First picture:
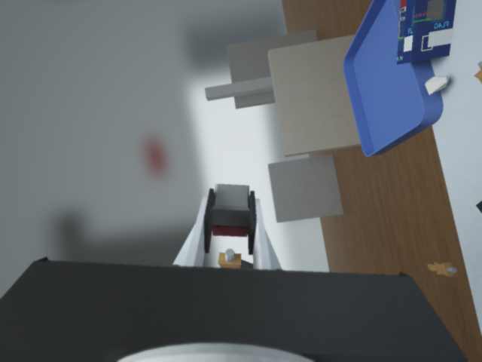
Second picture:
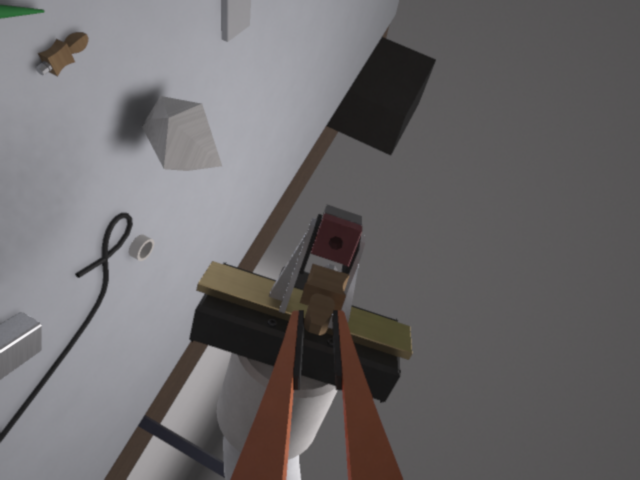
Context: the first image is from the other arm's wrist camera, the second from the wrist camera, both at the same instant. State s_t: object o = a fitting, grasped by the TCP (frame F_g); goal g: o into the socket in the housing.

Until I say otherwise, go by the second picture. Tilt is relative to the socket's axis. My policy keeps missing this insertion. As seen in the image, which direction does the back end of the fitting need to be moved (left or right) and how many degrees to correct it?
Right, 3 degrees

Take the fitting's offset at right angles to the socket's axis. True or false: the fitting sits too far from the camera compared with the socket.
True

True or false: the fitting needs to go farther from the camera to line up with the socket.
False

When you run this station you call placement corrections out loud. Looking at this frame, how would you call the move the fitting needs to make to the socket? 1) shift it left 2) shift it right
2
